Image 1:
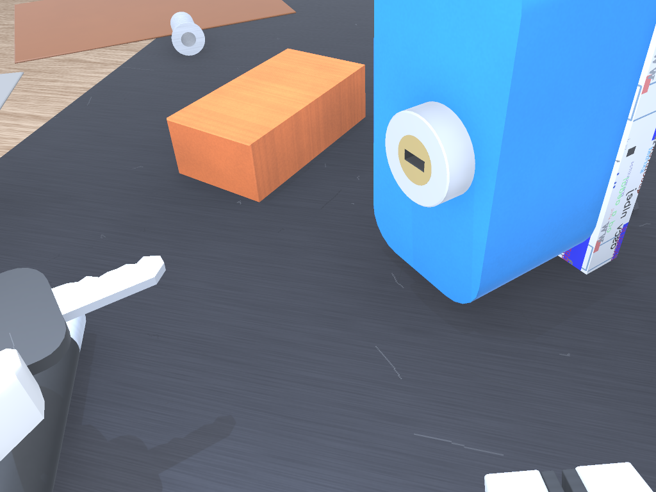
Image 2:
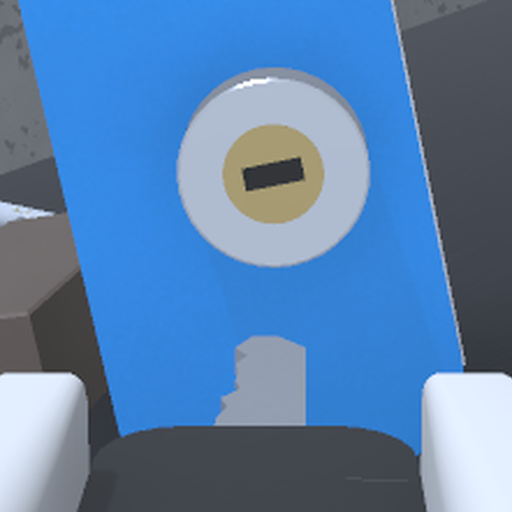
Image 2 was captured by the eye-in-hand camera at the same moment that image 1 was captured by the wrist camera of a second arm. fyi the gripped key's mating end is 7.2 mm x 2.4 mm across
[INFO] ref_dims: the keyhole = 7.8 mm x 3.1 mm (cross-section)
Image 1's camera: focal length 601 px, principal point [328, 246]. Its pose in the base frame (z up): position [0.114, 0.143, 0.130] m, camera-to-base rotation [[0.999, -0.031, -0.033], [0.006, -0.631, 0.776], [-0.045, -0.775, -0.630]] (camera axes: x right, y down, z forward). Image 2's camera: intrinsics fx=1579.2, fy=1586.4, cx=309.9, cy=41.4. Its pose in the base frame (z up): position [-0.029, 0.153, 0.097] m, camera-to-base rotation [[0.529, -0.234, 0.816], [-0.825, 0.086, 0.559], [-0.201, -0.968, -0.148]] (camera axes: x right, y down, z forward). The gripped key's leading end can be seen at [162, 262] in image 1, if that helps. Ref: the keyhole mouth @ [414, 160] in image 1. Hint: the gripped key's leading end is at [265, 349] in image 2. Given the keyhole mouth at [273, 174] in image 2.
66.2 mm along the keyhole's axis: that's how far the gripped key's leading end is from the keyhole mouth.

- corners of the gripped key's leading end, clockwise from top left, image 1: [160, 255], [164, 262], [165, 270], [161, 263]
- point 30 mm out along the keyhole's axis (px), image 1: [311, 201]
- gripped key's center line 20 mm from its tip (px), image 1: [64, 302]
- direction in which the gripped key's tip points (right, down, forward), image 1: [0.84, -0.37, 0.39]
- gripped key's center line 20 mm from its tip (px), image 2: [258, 441]
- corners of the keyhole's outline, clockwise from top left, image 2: [241, 168], [300, 156], [305, 179], [246, 191]
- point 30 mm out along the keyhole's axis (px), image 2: [267, 237]
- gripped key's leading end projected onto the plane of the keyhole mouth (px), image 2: [279, 173]
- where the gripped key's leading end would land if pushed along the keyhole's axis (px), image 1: [416, 162]
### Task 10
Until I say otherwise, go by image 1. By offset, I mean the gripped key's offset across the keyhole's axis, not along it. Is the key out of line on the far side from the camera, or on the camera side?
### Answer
On the camera side, 1 mm.
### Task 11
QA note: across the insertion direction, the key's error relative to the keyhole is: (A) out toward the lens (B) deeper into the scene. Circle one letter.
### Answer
A
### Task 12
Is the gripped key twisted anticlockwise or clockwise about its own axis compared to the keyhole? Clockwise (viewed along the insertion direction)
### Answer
clockwise
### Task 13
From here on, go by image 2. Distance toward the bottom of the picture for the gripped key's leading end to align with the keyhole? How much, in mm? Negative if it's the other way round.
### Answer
0
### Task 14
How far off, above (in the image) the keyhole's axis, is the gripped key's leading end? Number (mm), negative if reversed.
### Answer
0
